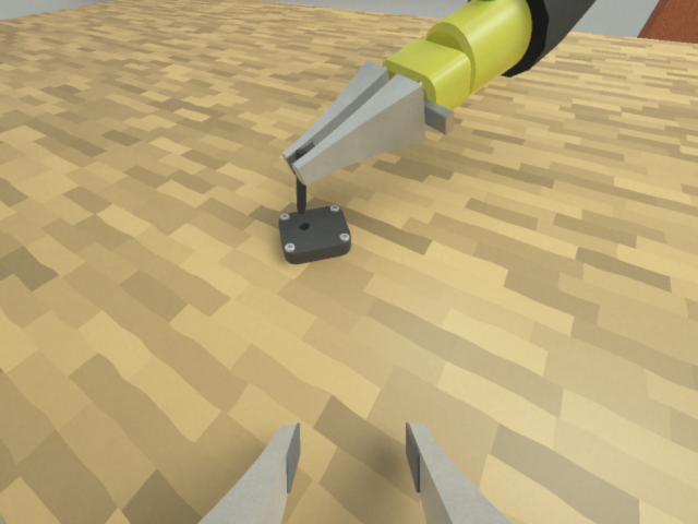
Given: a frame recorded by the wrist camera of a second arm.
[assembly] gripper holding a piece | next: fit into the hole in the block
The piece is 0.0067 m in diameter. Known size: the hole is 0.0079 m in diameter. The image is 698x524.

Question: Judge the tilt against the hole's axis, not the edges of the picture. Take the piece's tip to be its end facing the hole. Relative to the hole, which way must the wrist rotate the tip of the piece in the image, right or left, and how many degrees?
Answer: Right, 9 degrees

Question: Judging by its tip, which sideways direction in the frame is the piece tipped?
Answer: Left

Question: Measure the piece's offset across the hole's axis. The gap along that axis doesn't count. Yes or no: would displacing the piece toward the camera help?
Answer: Yes

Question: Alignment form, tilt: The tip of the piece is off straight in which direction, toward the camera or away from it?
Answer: The tip is off straight by 4° toward the camera.
